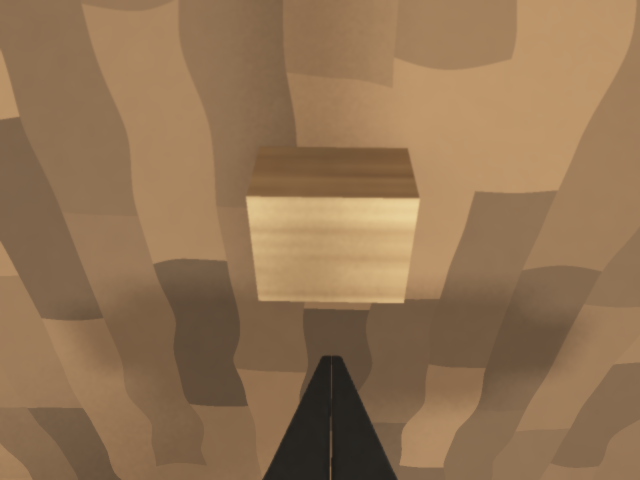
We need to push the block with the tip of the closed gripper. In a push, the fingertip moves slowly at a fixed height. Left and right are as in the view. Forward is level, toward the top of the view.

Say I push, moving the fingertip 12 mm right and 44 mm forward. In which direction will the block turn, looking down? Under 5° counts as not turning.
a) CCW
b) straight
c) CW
a

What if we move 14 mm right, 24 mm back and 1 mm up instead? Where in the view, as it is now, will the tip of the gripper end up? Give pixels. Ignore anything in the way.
(379, 420)

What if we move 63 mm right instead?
(583, 368)
